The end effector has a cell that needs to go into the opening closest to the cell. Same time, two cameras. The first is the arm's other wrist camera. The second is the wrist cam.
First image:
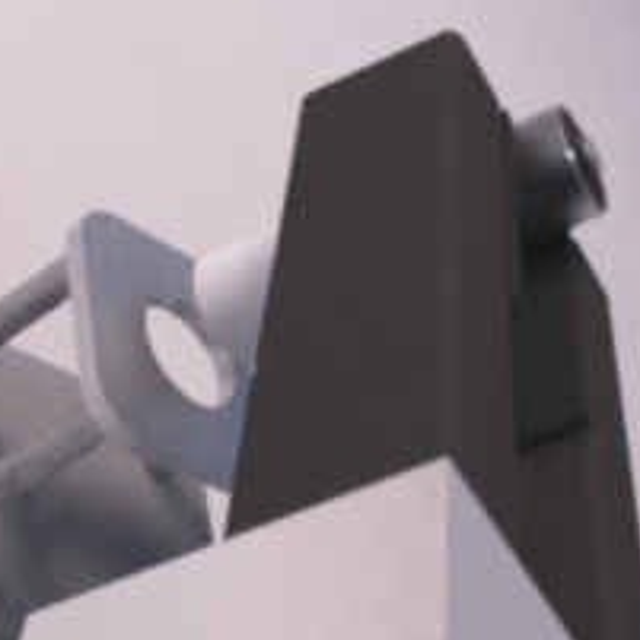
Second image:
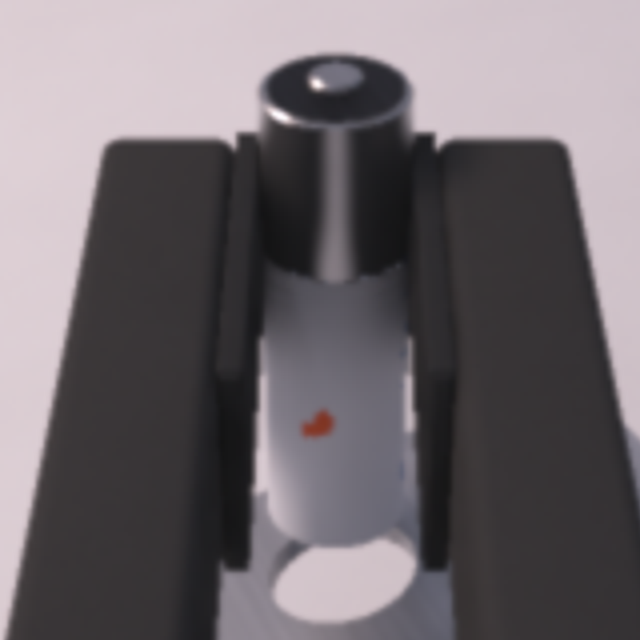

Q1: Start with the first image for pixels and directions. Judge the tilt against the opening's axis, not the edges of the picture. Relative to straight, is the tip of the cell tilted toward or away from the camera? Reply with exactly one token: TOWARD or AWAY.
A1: TOWARD
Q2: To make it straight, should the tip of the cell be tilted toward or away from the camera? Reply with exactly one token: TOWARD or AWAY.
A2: AWAY
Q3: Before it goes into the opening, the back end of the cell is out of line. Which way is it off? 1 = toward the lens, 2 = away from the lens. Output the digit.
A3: 2
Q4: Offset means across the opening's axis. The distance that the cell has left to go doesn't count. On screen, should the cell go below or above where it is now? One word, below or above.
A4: below
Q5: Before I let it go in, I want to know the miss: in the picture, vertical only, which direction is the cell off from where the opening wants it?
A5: Up
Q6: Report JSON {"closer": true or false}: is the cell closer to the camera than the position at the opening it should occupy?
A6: {"closer": false}
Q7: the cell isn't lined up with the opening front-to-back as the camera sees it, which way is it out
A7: back, away from the camera
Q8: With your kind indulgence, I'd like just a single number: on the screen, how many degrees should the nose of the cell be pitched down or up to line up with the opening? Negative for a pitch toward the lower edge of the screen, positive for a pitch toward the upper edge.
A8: -10°
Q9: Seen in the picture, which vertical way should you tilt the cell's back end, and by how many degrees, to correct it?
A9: Up, 10°
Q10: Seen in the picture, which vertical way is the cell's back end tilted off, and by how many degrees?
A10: Down, 10°
